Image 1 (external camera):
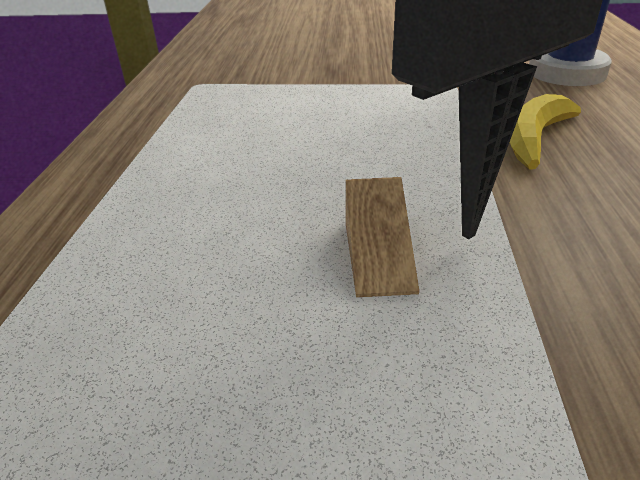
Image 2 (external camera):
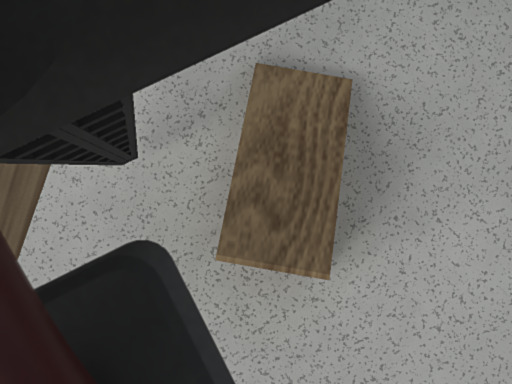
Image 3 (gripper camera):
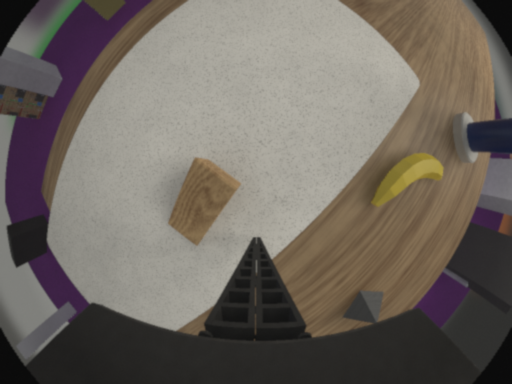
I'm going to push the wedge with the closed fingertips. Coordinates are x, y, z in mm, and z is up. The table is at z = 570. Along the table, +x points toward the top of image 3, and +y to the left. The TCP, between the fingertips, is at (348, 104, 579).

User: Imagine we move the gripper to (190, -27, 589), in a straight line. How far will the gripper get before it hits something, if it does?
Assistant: All the way

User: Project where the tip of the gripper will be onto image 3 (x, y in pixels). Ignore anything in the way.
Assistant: (347, 334)

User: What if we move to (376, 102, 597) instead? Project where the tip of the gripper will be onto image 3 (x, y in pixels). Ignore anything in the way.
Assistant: (258, 216)
